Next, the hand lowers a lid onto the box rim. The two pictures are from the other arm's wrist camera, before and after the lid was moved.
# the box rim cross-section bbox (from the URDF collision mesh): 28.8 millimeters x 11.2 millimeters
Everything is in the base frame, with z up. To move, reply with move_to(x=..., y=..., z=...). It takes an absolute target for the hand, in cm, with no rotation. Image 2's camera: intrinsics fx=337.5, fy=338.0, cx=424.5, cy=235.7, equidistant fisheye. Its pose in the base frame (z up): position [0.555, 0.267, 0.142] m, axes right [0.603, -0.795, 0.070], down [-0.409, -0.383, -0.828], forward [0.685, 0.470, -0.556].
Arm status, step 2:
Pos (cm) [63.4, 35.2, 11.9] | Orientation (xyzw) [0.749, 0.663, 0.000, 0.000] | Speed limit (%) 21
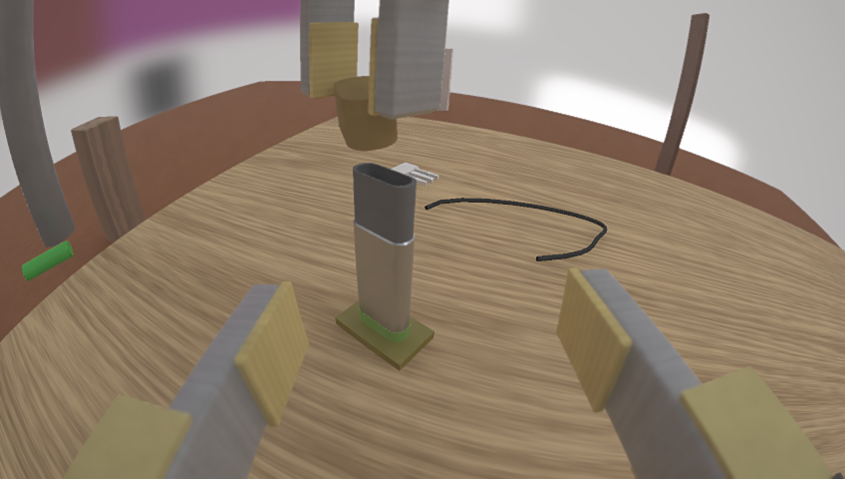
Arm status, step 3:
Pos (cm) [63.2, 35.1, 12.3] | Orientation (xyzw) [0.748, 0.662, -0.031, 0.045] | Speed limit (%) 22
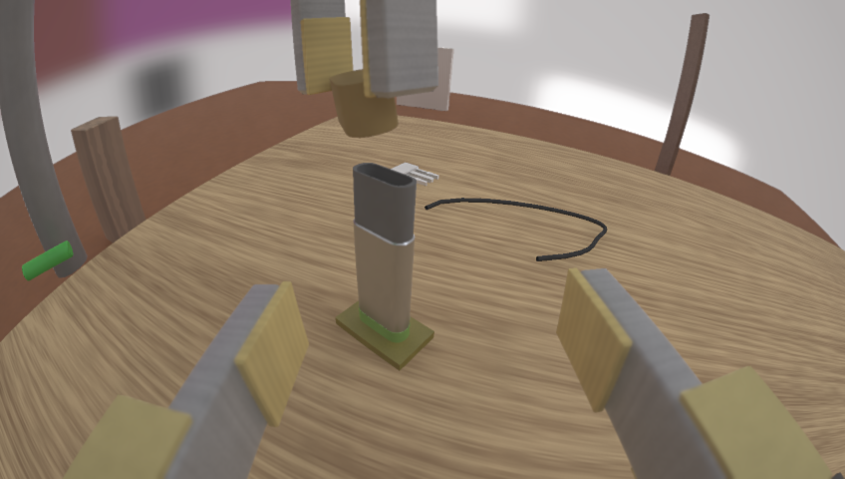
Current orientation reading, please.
[0.748, 0.662, -0.031, 0.045]
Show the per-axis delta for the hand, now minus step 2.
[-0.2, -0.1, 0.4]
